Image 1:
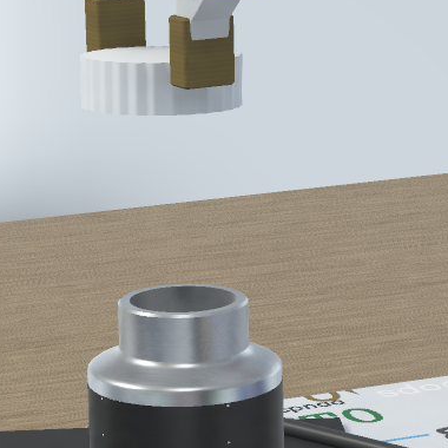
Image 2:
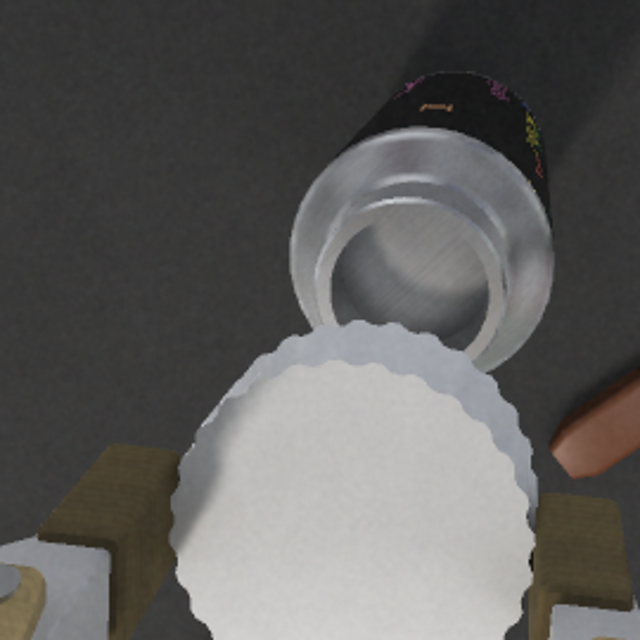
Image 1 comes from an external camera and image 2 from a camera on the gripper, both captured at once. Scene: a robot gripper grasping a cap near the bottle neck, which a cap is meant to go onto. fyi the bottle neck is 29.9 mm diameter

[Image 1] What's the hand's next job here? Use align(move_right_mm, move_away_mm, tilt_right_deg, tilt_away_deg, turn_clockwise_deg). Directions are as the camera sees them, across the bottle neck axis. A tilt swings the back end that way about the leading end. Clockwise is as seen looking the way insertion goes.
align(3.5, 3.4, -1, -2, 0)

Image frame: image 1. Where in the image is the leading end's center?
(161, 105)

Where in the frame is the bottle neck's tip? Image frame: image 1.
(182, 298)

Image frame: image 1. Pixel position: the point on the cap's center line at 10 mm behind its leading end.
(161, 59)

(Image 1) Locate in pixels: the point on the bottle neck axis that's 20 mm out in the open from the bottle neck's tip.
(180, 213)

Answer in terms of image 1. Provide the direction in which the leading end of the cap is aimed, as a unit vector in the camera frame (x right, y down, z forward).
[0.01, 0.97, 0.24]

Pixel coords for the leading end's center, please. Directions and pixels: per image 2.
(369, 481)

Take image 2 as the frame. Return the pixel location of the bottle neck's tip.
(409, 293)

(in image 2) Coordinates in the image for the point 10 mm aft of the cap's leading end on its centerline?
(350, 532)

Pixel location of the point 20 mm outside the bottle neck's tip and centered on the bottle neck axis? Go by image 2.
(391, 345)

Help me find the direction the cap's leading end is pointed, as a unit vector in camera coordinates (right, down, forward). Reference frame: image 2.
[0.10, -0.11, 0.99]

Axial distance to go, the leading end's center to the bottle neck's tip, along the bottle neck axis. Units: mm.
45.2 mm

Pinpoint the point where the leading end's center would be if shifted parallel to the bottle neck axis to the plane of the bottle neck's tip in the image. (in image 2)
(416, 323)

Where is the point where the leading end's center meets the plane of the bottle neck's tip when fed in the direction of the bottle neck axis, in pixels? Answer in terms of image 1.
(167, 303)

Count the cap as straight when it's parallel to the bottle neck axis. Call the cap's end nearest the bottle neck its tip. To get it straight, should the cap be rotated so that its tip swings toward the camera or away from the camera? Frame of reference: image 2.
Toward the camera

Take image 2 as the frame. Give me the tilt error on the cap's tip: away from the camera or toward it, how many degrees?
Away from the camera, 1.6°
